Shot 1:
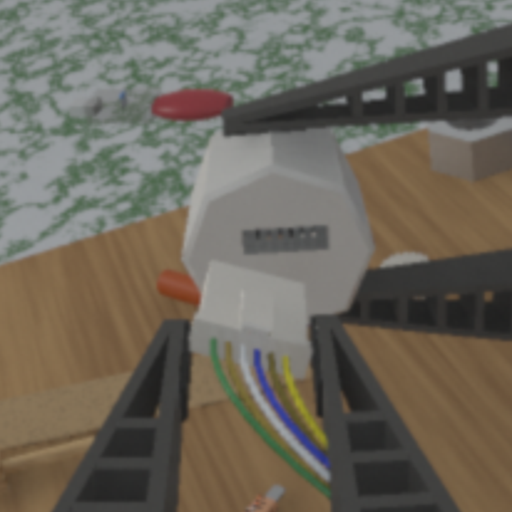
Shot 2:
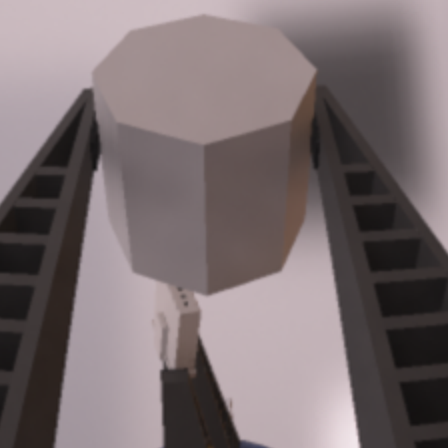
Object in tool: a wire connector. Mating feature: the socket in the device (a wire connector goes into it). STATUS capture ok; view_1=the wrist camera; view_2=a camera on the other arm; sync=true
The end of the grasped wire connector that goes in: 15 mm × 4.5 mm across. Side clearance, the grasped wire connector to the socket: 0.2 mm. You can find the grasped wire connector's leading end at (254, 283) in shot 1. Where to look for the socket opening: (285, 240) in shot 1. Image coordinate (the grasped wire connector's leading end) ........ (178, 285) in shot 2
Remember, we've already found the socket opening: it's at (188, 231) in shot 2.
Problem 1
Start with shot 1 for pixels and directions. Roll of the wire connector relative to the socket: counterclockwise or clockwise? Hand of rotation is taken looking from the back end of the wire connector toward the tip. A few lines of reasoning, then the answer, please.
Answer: Across its tip, its midline runs from (208, 271) to (300, 295)
Matched to the socket, that would run from (206, 286) to (301, 281)
So it's rolled about 19° clockwise
=> Clockwise
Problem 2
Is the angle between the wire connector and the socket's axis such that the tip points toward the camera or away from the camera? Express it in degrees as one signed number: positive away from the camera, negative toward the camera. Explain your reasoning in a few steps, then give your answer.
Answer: Tip at (254, 283)
20 mm back along its center line: (250, 337)
If it were straight, that would be at (254, 349)
The difference has a component of 11.6 px toward the camera
At about 6.12 px/mm, that's 11.6 / 6.12 = 1.9 mm
Its back end leans asin(1.9 / 20) = 5° that way, so its tip points away from the camera
=> 5
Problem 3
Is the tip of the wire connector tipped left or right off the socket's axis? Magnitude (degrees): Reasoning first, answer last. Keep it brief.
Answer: Tip at (254, 283)
20 mm back along its center line: (250, 337)
If it were straight, that would be at (254, 349)
The difference has a component of 3.2 px left
At about 7.21 px/mm, that's 3.2 / 7.21 = 0.4 mm
Its back end leans asin(0.4 / 20) = 1° that way, so its tip points right
=> Right, 1°
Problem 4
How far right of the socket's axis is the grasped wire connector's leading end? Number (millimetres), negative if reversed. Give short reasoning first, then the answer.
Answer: Tip at (254, 283), socket at (285, 240)
Gap along the axis ≈ 21.5 mm
Pushed straight in, it lands at (254, 228)
Its miss has a component of 31.1 px left
Scale that way ≈ 5.64 px/mm
Offset = 31.1 / 5.64 = 5.5 mm
=> -5.5
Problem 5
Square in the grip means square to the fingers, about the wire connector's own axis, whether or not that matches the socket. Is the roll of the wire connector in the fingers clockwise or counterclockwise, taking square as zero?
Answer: Clockwise
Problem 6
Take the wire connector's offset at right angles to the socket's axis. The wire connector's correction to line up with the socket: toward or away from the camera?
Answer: Away
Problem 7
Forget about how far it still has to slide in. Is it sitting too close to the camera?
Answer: Yes
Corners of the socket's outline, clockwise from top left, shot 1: (241, 230), (328, 224), (329, 249), (243, 255)
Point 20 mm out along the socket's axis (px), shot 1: (289, 292)
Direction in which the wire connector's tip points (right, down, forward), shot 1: [0.03, -0.23, 0.97]
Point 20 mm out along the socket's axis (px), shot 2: (192, 301)
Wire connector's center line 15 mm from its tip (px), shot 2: (174, 327)
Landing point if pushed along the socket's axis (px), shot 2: (174, 210)
